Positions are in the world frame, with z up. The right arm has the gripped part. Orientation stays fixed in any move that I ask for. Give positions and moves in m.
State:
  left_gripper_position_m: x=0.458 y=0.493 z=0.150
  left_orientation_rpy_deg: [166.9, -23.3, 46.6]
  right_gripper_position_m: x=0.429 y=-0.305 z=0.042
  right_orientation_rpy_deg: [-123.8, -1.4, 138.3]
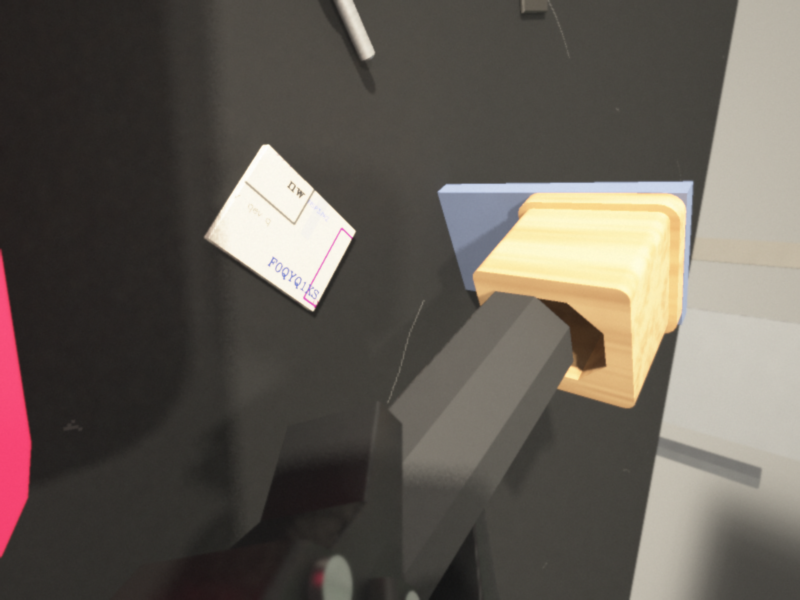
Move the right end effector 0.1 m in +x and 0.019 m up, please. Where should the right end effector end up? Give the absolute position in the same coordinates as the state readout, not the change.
x=0.529 y=-0.305 z=0.061
